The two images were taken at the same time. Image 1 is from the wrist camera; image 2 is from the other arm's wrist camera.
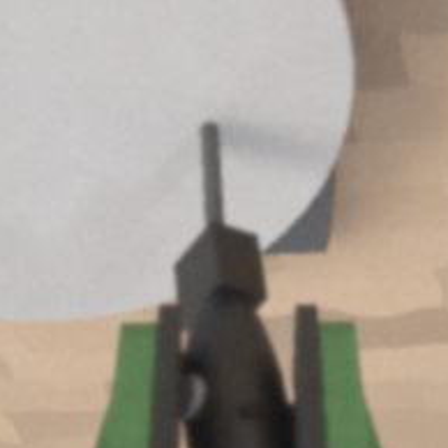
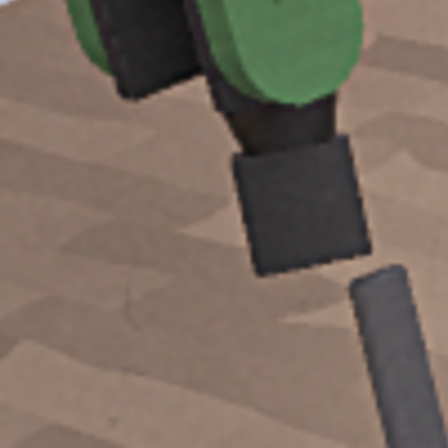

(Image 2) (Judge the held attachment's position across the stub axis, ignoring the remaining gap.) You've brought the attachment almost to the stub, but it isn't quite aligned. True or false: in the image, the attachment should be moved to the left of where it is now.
False

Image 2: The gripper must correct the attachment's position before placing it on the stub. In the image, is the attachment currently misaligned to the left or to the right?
To the left

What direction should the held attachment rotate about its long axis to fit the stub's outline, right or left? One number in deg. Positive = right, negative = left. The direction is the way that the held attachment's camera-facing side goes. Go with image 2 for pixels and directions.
31

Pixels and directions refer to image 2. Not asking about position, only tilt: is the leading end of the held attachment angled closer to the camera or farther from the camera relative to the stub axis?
closer

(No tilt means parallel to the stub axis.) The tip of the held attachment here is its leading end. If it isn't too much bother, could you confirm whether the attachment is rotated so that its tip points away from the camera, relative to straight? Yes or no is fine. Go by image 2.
No

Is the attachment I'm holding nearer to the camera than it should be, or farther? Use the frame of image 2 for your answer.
It's nearer than it should be.

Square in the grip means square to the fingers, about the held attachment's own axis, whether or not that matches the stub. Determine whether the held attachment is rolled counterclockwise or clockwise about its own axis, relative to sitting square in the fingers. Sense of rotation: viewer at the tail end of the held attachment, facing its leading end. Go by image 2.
clockwise

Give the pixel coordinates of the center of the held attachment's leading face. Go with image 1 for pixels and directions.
[215, 249]

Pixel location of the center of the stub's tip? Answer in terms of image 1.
[216, 262]

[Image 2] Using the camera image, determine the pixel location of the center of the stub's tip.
[375, 273]

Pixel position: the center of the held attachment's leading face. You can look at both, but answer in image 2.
[314, 261]

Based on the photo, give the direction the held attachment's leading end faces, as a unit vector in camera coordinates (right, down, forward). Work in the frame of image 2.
[0.18, 0.97, 0.17]

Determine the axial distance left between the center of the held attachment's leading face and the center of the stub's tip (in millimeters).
2.8

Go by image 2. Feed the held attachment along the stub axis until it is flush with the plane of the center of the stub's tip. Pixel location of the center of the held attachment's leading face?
[322, 294]

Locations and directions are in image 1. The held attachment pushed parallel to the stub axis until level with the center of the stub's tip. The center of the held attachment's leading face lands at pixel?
[214, 232]
